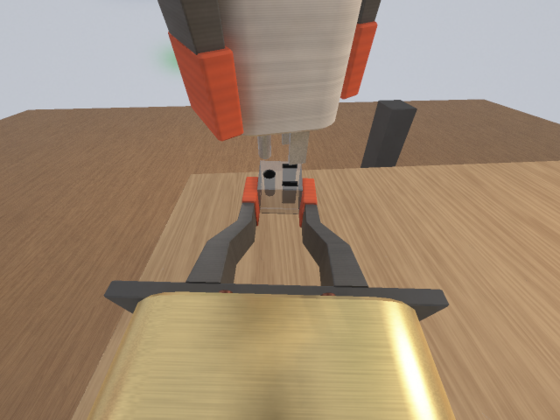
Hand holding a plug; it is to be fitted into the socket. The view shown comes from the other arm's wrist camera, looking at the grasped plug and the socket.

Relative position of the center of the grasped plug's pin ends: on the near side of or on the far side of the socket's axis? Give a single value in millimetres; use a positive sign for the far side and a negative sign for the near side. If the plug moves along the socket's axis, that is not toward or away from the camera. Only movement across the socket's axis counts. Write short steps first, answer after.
Tip at [280, 154], socket at [280, 174]
Gap along the axis ≈ 27.1 mm
Pushed straight in, it lands at [279, 196]
Its miss has a component of 22.5 px to the near side
Scale that way ≈ 1.49 px/mm
Offset = 22.5 / 1.49 = 15.1 mm
So: -15.1
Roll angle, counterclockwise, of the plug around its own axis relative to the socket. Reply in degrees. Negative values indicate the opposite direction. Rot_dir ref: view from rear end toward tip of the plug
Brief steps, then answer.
Across its tip, its midline runs from [259, 156] to [300, 152]
Matched to the socket, that would run from [259, 154] to [301, 154]
So it's rolled about 12° counterclockwise
So: 12
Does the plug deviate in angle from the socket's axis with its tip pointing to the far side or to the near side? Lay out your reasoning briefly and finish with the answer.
If it were straight, the plug would be seen about 48° from end-on
It's seen about 53° from end-on
Its rear end leans 53 - 48 = 5° to the far side, so its tip points to the near side
So: near side
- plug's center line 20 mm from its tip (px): [280, 102]
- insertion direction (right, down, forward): [-0.02, 0.56, 0.83]
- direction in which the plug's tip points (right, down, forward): [-0.01, 0.62, 0.79]
